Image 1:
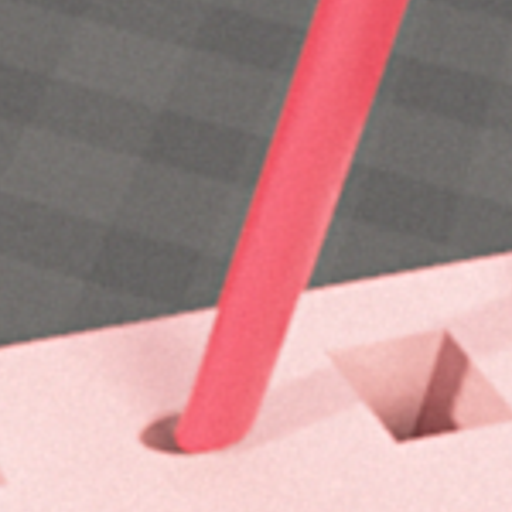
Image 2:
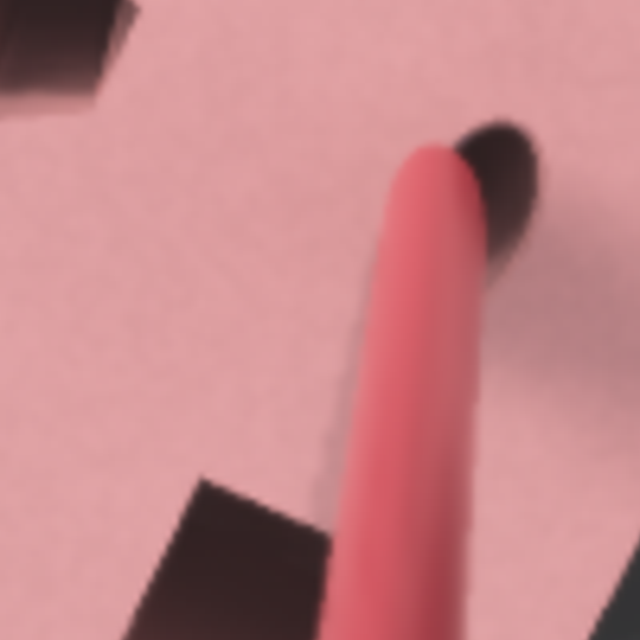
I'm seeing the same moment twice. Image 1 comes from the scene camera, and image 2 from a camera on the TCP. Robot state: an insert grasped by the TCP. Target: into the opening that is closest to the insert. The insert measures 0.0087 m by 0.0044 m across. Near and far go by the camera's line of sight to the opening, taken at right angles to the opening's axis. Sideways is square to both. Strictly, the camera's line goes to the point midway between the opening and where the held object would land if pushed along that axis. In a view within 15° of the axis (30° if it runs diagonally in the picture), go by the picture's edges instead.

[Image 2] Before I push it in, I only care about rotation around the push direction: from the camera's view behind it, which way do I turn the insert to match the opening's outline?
Clockwise
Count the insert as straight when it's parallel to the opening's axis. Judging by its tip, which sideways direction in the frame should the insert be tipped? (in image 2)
Left
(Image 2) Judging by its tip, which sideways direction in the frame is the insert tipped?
Right
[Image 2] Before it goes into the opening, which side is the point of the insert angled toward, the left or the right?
It's angled toward the right.
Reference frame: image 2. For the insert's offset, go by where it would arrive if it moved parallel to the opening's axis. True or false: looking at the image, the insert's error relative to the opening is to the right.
False
